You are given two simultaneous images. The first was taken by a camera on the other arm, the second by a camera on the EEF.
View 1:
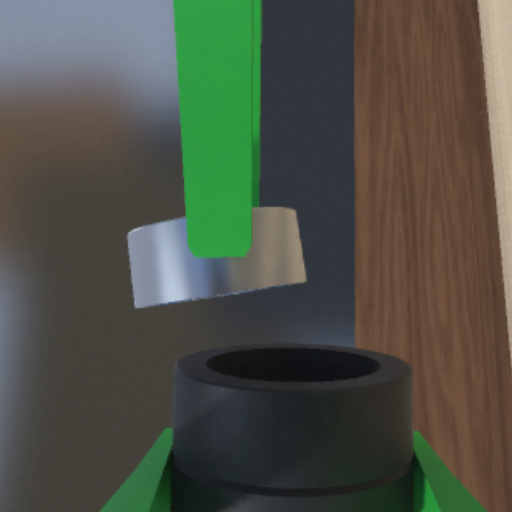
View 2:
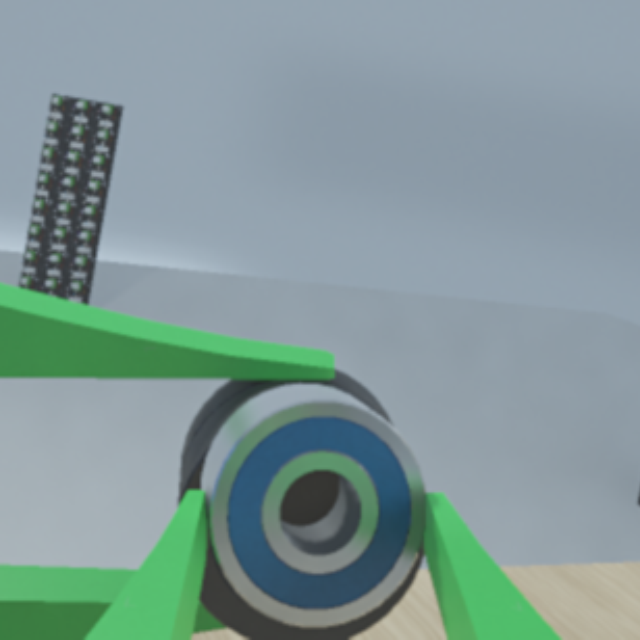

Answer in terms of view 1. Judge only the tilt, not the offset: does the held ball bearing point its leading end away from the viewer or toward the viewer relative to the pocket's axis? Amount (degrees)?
6° toward

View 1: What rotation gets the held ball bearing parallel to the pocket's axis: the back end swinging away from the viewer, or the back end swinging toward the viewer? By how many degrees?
6° toward

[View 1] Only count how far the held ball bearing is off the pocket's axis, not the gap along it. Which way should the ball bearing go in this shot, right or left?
It should go right.

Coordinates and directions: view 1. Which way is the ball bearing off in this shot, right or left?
It's off to the left.

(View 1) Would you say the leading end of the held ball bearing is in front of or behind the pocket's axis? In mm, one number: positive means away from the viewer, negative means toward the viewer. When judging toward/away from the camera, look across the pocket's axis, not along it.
-0.9

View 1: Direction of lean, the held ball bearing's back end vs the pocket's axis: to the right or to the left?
left

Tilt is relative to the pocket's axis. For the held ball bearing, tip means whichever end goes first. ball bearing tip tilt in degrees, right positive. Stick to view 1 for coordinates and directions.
9

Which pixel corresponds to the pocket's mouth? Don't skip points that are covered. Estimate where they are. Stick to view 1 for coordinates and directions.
[293, 362]

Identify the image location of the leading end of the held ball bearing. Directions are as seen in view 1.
[222, 295]

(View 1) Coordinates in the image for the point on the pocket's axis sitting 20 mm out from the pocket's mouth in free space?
[294, 243]

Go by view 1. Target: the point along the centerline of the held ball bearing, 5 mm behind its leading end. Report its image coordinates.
[218, 265]

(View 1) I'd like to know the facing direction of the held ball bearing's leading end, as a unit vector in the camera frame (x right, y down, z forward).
[0.15, 0.97, -0.20]

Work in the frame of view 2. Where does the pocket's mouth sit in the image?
[303, 530]

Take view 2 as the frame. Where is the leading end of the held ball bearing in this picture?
[302, 486]

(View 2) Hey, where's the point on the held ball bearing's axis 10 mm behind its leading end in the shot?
[317, 507]

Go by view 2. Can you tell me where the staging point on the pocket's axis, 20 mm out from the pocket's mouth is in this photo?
[318, 601]

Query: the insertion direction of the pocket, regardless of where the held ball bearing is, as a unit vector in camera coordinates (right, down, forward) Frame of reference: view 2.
[-0.06, -0.09, 0.99]

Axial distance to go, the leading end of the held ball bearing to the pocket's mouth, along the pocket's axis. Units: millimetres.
11.3 mm

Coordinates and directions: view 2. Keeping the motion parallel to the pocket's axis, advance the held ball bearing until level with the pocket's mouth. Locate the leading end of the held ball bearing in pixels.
[295, 455]

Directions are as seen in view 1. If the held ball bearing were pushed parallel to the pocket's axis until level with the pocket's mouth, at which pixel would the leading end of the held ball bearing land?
[220, 363]

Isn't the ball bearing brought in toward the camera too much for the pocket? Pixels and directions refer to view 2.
Yes

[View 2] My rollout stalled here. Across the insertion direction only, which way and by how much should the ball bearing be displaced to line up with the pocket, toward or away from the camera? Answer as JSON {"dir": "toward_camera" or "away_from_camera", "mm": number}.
{"dir": "away_from_camera", "mm": 12.1}
